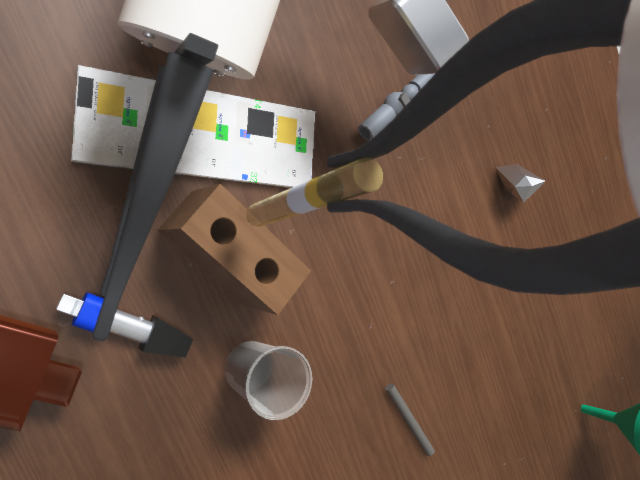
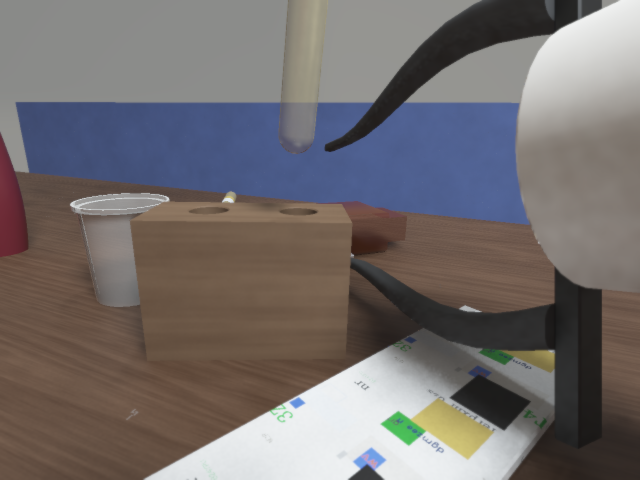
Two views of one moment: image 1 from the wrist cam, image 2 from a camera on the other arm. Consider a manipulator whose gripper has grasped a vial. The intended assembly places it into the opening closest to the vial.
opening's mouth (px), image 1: [223, 231]
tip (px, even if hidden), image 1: [253, 216]
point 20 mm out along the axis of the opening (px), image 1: [238, 230]
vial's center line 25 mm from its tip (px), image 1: [274, 208]
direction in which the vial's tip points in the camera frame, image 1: [-0.45, 0.09, 0.89]
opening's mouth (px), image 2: [298, 210]
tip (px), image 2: [294, 153]
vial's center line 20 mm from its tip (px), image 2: [300, 82]
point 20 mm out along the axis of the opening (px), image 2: [299, 151]
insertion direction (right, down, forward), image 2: [-0.02, 0.96, 0.29]
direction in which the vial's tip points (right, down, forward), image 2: [-0.11, 0.94, 0.33]
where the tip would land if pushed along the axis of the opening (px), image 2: [294, 217]
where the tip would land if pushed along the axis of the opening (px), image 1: [238, 217]
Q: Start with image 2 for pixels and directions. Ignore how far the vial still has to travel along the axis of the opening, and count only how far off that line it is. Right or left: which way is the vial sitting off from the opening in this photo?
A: left
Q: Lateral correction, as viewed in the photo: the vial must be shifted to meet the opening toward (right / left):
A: Right
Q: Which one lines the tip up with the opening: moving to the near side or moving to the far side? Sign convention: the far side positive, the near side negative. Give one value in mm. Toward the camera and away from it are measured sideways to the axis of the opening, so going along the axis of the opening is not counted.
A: 10
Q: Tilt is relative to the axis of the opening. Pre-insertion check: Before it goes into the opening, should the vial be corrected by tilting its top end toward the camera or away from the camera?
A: Its top end should be tilted 3° away from the camera.
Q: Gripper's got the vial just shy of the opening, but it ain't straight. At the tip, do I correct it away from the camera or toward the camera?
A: Toward
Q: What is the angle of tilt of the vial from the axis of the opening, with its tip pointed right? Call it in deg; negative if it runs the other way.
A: -5
